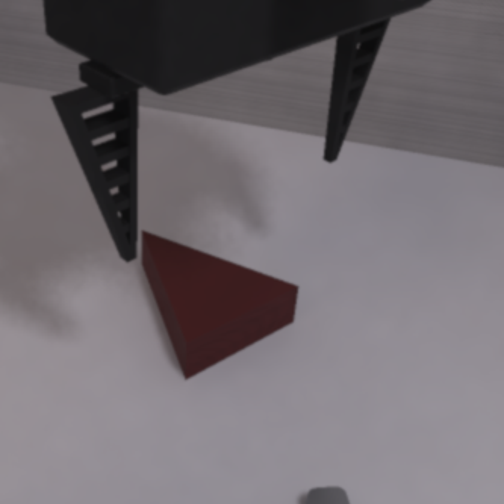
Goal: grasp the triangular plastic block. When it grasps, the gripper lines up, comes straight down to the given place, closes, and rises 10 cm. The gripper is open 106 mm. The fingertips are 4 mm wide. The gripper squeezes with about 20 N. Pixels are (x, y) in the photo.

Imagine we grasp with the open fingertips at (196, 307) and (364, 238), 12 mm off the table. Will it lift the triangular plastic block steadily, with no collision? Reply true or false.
false
